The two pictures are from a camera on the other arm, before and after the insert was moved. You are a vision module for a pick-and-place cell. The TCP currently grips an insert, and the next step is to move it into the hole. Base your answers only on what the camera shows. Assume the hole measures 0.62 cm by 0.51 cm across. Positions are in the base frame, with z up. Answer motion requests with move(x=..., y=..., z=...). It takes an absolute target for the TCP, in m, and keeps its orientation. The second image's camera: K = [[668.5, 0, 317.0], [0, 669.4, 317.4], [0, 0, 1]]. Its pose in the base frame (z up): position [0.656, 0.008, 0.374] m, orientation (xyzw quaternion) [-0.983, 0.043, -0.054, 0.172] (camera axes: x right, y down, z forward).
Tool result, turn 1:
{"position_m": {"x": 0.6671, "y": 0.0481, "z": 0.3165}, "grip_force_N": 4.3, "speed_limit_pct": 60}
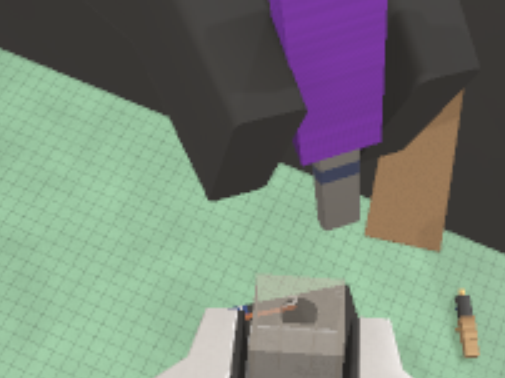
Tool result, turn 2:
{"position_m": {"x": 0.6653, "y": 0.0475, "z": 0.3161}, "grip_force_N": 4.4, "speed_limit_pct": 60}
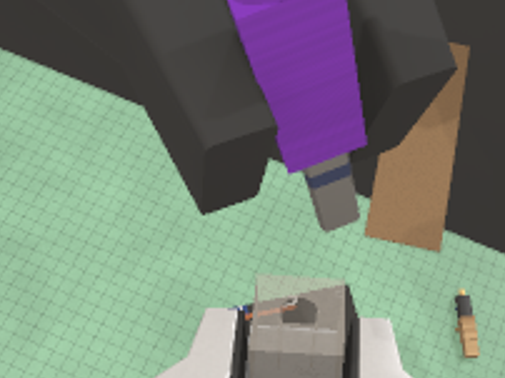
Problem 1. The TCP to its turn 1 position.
move(x=0.6671, y=0.0481, z=0.3165)
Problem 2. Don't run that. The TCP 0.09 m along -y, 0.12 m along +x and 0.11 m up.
move(x=0.7853, y=-0.0425, z=0.4261)
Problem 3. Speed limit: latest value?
60%
